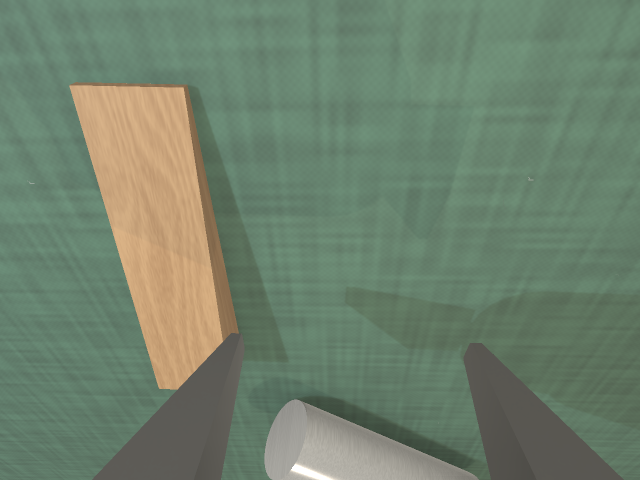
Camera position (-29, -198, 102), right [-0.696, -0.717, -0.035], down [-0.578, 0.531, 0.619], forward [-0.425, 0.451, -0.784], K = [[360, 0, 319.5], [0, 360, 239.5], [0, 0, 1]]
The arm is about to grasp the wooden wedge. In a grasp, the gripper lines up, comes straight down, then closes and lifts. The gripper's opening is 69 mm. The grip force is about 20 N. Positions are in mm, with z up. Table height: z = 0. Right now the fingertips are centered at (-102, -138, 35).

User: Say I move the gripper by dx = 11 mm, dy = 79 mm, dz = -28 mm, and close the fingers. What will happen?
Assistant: It's held firmly, and lifts cleanly.
